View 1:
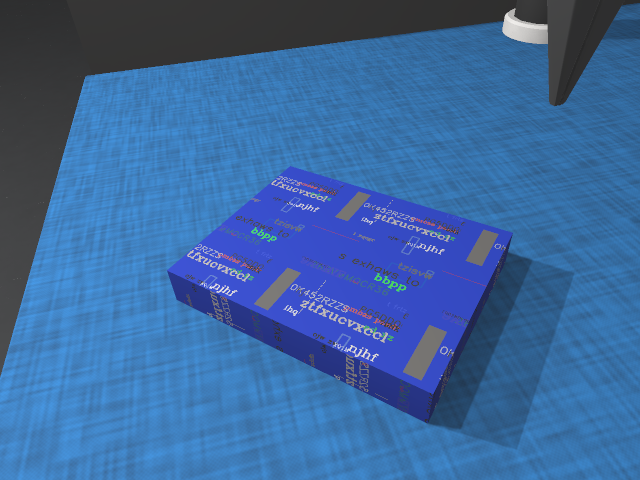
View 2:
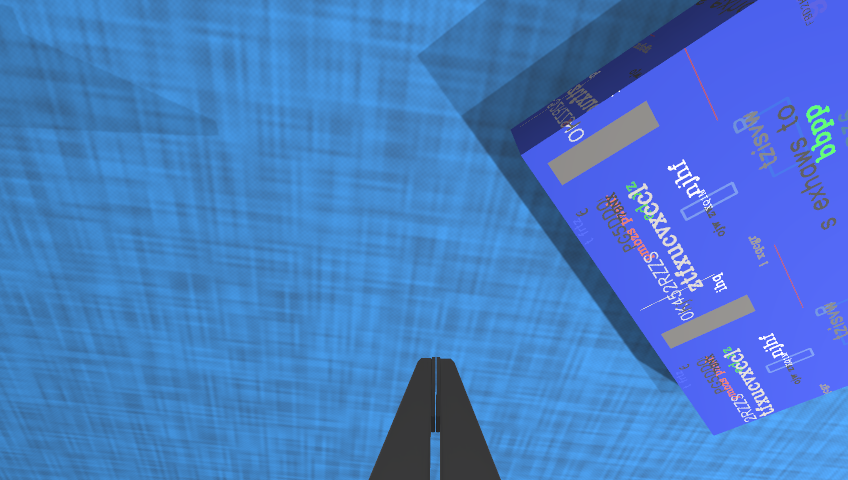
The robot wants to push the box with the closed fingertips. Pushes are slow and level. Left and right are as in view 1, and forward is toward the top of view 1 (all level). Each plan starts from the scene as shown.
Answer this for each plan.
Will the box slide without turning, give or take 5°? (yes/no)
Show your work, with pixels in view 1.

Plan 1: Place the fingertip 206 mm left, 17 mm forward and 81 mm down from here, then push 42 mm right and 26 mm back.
Center of mass: [343, 266]
Path: [218, 213] to [276, 235]
Looking along the push, its line passes 2 mm left of the center of mass.
That leaves almost no lever to turn it.
Answer: yes

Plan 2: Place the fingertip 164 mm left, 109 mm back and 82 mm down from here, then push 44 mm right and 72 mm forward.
Center of mass: [343, 266]
Path: [262, 364] to [344, 264]
The line of the push goes through the center of mass.
That leaves almost no lever to turn it.
Answer: yes

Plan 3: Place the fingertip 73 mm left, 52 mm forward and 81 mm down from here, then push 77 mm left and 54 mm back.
Center of mass: [343, 266]
Path: [404, 179] to [298, 228]
Looking along the push, its line passes 46 mm right of the center of mass.
Pushing on the right turns it counterclockwise.
Answer: no

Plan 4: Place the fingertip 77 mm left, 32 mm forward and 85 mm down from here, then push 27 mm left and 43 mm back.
Center of mass: [343, 266]
Path: [400, 199] to [368, 239]
The line of the push goes through the center of mass.
That leaves almost no lever to turn it.
Answer: yes

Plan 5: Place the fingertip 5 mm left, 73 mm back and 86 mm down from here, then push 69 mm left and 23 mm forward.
Center of mass: [343, 266]
Path: [553, 305] to [422, 280]
Looking along the push, its line passes 3 mm right of the center of mass.
That leaves almost no lever to turn it.
Answer: yes
